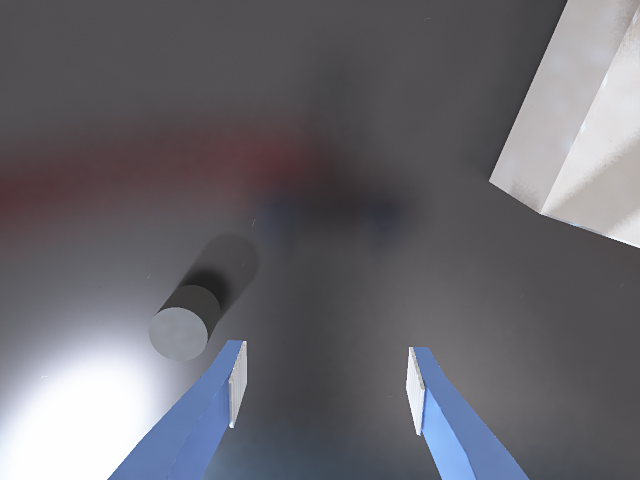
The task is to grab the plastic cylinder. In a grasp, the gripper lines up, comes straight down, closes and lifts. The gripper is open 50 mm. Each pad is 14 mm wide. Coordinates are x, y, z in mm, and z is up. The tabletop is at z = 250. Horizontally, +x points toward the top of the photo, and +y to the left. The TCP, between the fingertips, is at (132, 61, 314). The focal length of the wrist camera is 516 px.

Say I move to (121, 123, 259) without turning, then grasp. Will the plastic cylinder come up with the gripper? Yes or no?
Yes

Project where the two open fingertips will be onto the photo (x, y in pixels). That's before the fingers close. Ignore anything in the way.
(123, 314) and (241, 318)

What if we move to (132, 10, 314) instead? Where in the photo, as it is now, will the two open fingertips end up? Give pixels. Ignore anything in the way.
(411, 364) and (574, 370)

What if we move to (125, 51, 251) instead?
(294, 299) and (410, 303)

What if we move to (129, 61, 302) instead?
(253, 350) and (402, 355)
